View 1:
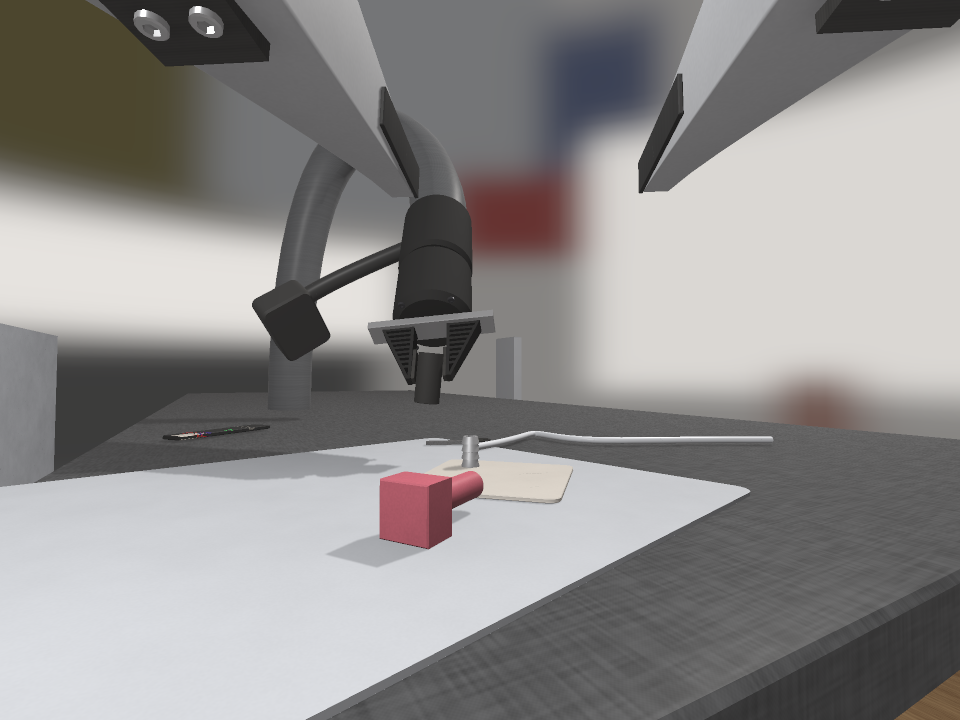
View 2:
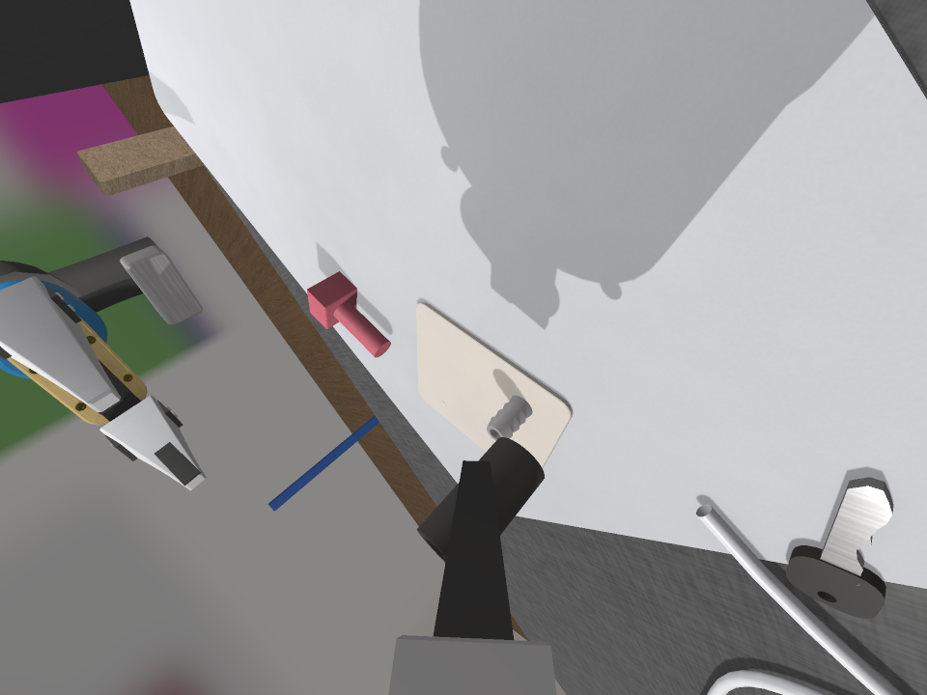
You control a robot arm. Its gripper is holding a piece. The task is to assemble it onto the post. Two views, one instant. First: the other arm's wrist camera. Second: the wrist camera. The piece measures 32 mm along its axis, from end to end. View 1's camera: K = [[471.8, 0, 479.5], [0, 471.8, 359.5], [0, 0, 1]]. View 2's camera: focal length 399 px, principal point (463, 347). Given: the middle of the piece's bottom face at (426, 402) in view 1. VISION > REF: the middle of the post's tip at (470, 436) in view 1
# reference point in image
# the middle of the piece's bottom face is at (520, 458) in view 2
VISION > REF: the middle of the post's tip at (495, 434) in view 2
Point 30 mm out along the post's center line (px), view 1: (470, 385)
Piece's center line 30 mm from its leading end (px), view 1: (430, 356)
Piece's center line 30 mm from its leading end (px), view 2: (447, 546)
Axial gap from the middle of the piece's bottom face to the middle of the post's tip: 18.1 mm
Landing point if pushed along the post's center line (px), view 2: (555, 416)
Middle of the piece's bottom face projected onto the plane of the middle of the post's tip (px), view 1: (426, 430)

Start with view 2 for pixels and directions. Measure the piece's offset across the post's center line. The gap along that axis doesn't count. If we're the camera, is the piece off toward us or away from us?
toward us

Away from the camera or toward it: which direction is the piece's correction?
Away from the camera.

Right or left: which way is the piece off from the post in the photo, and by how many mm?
Right, 11.1 mm

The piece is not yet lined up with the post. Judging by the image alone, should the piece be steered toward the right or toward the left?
Toward the left

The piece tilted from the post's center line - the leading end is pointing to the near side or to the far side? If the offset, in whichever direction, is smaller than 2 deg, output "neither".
Near side

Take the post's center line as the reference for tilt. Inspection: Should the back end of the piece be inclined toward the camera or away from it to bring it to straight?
The back end should be inclined 6° toward the camera.

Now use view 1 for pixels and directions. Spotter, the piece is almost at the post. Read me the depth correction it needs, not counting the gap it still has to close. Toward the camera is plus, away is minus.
+28.1 mm

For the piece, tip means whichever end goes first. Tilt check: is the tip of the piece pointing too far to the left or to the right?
left

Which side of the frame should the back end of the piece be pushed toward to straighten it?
Left
